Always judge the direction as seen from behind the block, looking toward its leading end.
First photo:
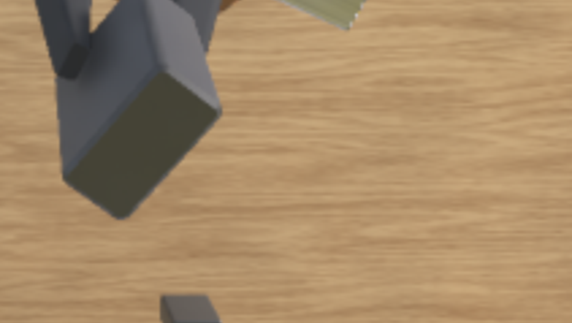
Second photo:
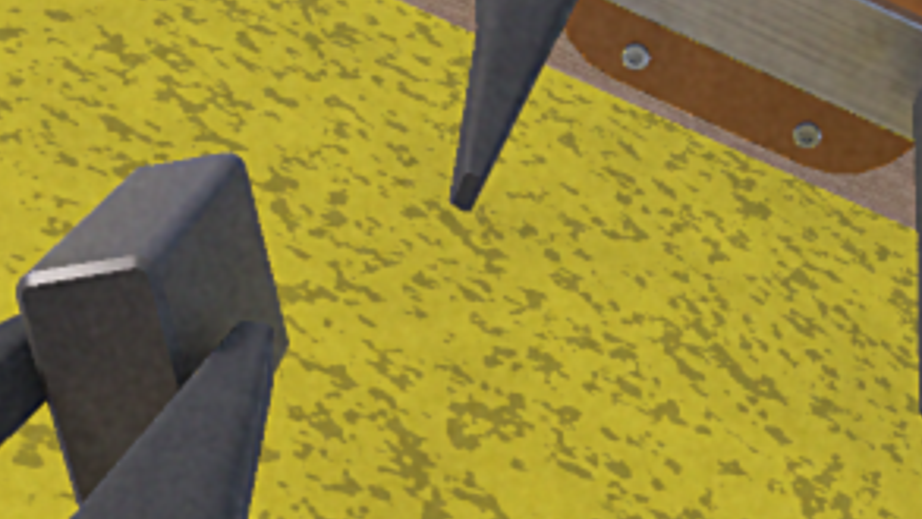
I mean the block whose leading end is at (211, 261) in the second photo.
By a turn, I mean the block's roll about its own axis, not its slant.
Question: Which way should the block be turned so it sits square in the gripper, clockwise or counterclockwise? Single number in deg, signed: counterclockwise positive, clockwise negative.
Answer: -14.4

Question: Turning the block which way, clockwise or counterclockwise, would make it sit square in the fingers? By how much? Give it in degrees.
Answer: clockwise, 14.4°
